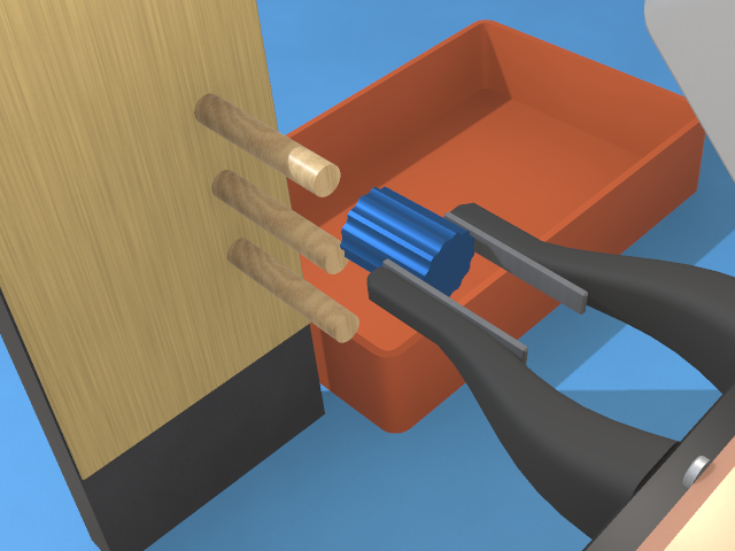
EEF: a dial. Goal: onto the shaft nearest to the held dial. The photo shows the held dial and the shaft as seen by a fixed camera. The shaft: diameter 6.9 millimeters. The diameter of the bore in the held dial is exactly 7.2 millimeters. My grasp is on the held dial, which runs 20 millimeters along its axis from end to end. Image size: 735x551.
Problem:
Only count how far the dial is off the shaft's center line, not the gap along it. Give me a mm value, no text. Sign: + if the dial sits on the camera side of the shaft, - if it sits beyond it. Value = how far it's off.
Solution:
-3.7
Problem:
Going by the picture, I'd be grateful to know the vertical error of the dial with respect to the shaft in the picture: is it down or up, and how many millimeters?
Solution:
Down, 2.9 mm
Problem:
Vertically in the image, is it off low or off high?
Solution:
Low
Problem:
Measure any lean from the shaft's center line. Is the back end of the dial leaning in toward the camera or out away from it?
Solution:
away
